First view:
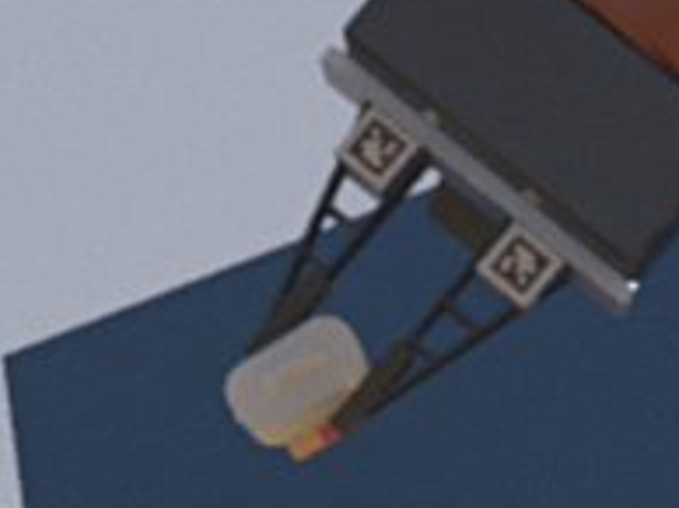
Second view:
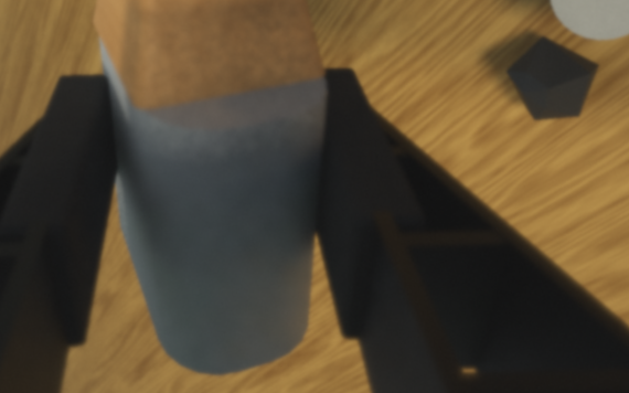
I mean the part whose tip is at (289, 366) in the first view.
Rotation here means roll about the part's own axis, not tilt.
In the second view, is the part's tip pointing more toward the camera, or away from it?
Away
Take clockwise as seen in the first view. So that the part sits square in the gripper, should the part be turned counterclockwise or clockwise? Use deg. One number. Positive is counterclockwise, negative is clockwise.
17.8
